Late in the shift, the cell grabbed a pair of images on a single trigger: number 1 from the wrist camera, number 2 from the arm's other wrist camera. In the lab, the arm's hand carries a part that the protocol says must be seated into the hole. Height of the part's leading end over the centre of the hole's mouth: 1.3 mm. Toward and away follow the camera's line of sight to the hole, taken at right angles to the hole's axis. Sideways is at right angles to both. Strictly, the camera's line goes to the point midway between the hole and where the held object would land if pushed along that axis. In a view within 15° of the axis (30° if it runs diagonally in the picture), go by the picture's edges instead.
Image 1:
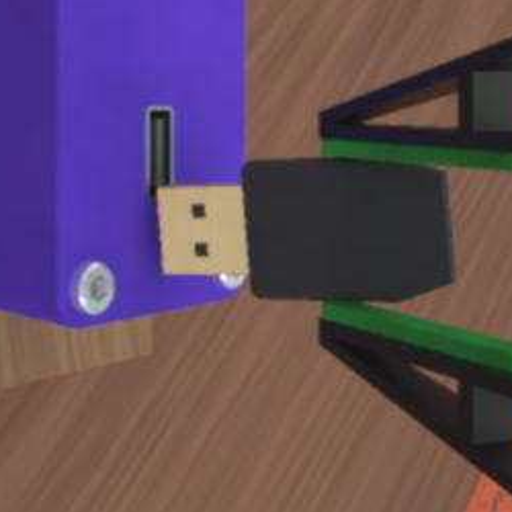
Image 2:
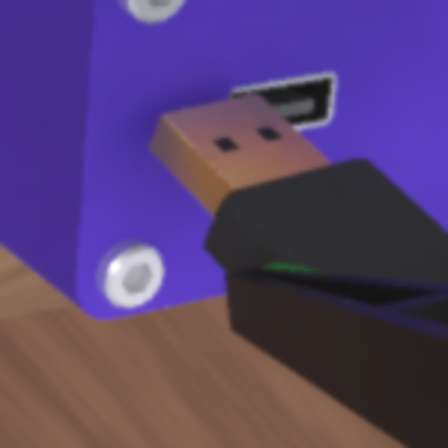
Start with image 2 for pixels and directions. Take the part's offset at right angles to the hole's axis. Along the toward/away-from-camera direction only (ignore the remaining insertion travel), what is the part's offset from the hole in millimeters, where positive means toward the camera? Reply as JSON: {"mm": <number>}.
{"mm": 9}
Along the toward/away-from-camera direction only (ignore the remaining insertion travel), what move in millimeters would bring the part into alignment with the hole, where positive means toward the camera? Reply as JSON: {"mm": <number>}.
{"mm": -9}
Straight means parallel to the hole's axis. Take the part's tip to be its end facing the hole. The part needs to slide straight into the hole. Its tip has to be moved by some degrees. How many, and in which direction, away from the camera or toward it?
14 degrees, away from the camera.
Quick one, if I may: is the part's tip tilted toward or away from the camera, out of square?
Toward
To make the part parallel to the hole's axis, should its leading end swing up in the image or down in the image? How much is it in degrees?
14 degrees down
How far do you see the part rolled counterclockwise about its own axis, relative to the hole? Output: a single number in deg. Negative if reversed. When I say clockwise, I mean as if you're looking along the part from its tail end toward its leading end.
0
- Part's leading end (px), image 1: (164, 229)
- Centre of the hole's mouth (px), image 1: (159, 153)
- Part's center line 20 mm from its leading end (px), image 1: (315, 227)
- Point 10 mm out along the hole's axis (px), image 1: (220, 157)
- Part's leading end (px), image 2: (202, 119)
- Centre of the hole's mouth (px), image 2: (280, 106)
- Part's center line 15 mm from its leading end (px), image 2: (305, 222)
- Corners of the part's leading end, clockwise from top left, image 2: (160, 113), (257, 90), (242, 125), (146, 148)
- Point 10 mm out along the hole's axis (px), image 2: (351, 141)
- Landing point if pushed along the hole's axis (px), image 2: (193, 115)
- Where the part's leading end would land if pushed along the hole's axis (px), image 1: (156, 228)
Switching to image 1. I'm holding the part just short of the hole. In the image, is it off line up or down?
down
